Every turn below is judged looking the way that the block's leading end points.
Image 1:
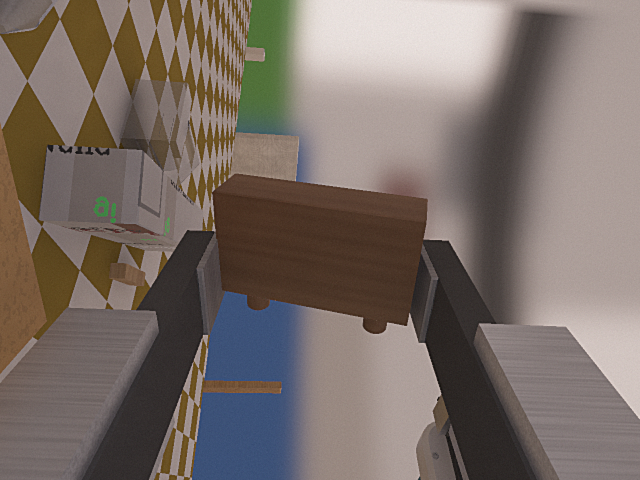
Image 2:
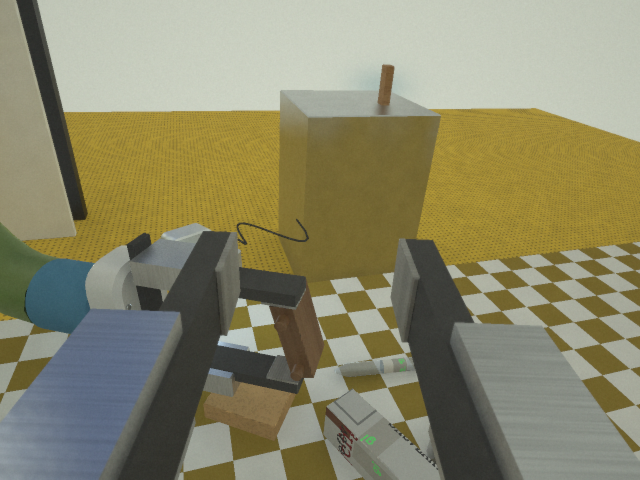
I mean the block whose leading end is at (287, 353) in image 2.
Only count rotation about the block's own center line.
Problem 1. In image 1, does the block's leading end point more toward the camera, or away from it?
away
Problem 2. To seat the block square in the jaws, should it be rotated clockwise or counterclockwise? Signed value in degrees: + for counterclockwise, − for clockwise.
+14
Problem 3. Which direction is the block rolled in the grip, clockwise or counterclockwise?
clockwise
